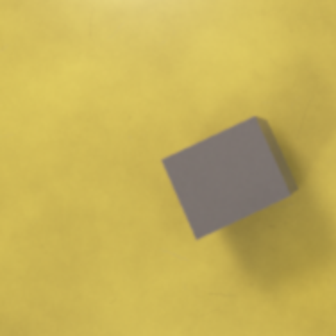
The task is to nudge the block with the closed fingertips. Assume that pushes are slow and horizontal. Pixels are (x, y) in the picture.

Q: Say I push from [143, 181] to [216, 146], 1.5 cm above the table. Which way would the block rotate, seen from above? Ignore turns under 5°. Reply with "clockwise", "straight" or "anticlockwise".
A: clockwise
